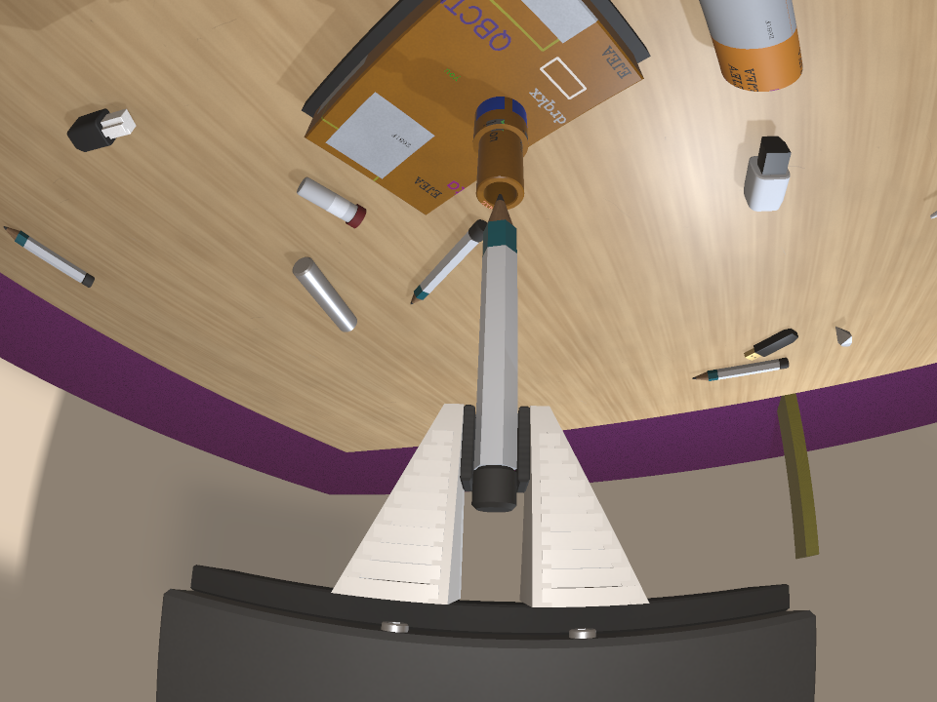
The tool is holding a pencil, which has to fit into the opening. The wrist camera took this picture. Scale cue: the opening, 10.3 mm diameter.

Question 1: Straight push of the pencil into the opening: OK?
Yes. It's lined up and straight, so slide it straight in.
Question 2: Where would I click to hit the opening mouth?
(500,194)
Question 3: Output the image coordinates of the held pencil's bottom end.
(500,194)
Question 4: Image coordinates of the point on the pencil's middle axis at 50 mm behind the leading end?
(498,337)
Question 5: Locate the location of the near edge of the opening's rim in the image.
(500,182)
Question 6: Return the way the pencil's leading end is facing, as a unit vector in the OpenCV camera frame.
[0.04, -0.89, 0.45]
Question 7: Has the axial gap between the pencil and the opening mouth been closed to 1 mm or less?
yes
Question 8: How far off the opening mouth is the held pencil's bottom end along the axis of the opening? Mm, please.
0.2 mm
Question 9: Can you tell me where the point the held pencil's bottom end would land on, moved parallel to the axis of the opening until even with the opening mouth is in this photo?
(500,194)
